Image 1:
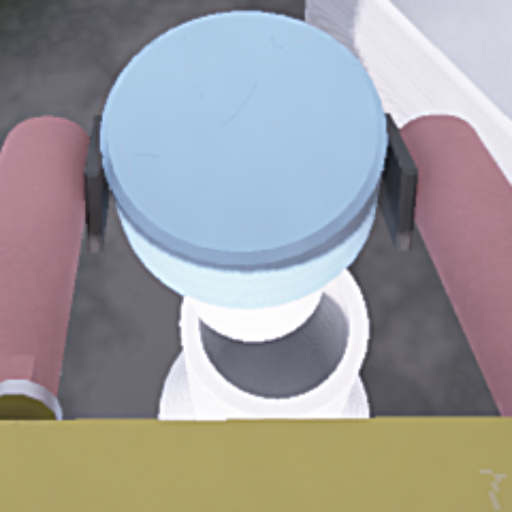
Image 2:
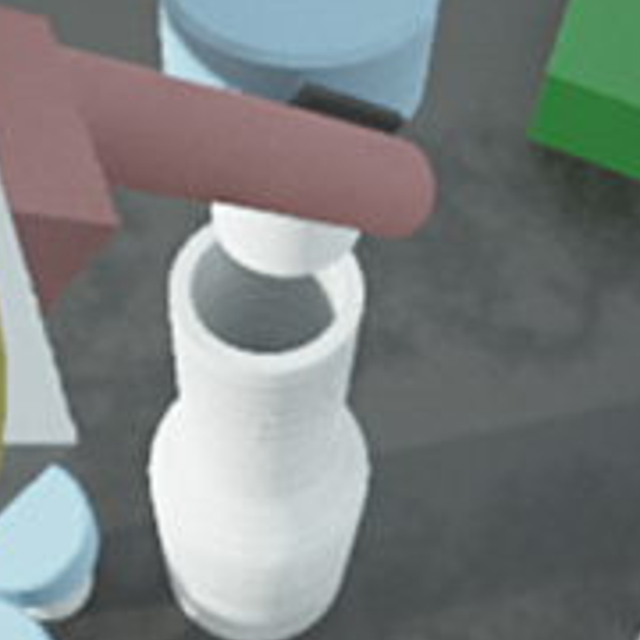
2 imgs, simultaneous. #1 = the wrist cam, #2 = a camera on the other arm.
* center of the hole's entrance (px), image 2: (266, 287)
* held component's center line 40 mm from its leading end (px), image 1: (242, 140)

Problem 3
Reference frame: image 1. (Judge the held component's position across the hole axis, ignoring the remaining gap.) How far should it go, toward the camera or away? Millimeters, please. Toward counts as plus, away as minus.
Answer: +4 mm

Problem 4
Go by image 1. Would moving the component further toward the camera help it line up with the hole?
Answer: Yes

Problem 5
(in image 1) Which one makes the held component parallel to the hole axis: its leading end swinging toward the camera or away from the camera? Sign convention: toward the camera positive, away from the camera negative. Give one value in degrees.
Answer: -1

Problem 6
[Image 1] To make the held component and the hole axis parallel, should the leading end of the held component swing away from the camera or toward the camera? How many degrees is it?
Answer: away, 1°
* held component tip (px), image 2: (287, 216)
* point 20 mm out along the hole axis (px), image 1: (278, 278)
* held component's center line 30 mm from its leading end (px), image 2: (295, 57)

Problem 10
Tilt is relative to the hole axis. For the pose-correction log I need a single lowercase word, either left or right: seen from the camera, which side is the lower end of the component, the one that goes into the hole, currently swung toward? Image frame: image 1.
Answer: right

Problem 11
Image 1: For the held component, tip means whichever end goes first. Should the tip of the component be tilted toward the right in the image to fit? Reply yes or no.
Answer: no
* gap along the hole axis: 12 mm
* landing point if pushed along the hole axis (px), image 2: (285, 263)
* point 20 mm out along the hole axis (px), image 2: (269, 205)
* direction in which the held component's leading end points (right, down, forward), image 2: [0.05, 0.52, 0.85]
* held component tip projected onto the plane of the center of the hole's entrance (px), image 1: (252, 296)
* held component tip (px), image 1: (253, 270)
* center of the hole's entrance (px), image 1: (273, 322)
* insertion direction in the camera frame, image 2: [0.06, 0.48, 0.88]

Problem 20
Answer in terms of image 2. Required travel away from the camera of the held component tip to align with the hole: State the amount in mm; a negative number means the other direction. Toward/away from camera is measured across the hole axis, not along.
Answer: -4
